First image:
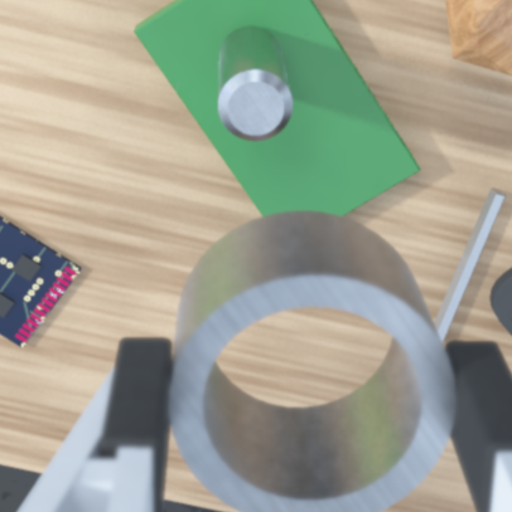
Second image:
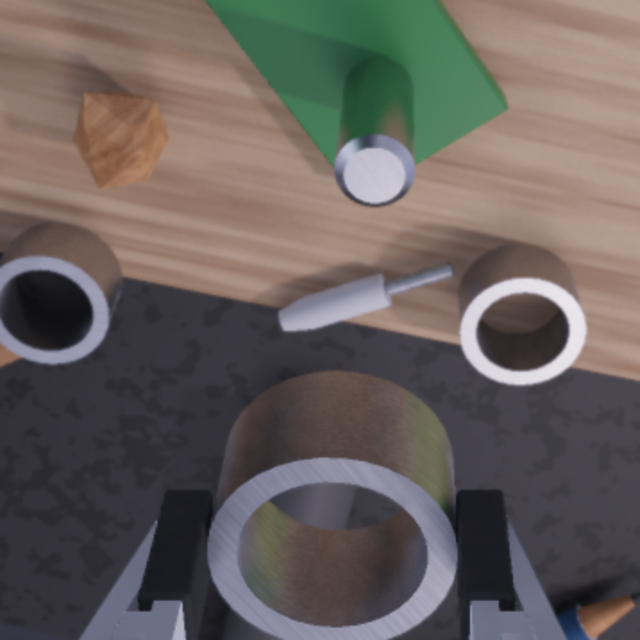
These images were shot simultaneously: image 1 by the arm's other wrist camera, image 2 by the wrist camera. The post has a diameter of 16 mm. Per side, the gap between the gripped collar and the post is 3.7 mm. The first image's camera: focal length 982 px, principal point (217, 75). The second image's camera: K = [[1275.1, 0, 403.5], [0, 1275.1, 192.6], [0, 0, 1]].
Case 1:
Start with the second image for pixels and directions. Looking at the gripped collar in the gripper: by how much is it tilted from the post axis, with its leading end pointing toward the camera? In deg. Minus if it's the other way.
1
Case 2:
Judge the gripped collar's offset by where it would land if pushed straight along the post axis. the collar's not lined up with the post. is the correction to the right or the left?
to the right
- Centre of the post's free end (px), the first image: (255, 108)
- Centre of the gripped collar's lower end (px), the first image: (299, 324)
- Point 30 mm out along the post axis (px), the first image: (260, 157)
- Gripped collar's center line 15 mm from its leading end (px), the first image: (310, 392)
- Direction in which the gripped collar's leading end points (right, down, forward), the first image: [0.01, -0.25, 0.97]
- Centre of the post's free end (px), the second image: (374, 175)
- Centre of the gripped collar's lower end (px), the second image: (339, 463)
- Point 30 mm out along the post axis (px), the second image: (370, 249)
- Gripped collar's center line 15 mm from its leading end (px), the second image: (333, 542)
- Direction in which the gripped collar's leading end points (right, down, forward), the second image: [0.00, -0.46, 0.89]
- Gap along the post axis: 89.2 mm
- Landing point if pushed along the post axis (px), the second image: (360, 175)
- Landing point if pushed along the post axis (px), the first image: (269, 109)
